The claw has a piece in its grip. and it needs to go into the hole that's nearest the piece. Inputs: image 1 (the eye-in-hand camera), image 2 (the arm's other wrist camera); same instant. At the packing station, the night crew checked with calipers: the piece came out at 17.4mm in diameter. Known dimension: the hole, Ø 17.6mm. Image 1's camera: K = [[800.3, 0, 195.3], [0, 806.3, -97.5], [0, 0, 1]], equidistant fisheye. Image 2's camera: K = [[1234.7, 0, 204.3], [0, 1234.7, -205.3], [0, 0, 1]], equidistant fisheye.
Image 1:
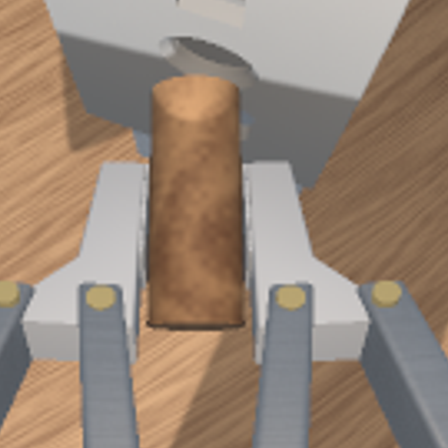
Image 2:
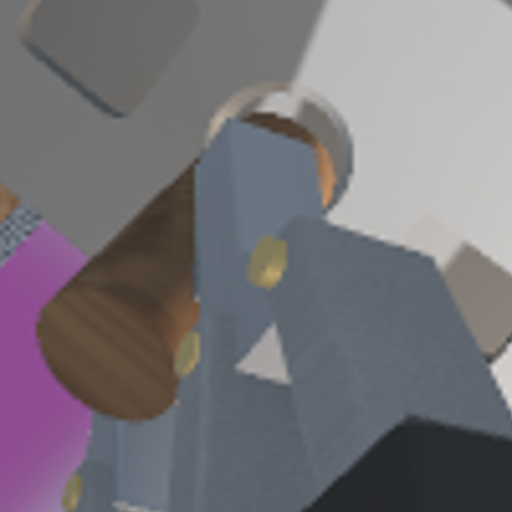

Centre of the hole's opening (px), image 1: (207, 63)
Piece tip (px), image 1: (195, 92)
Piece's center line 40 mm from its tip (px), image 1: (195, 295)
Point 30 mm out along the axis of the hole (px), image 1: (154, 200)
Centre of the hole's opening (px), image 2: (278, 155)
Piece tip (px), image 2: (274, 170)
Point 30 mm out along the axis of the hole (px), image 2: (223, 199)
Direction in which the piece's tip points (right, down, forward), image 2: [0.43, -0.19, 0.88]
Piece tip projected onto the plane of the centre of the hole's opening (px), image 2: (285, 160)
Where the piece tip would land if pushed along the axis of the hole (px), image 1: (207, 61)
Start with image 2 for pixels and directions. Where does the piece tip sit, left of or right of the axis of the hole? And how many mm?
Right, 1.0 mm
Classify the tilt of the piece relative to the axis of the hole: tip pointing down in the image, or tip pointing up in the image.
Up
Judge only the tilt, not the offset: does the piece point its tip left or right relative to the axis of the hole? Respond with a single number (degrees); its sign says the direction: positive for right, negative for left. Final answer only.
10
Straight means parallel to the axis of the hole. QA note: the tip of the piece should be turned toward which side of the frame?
Left
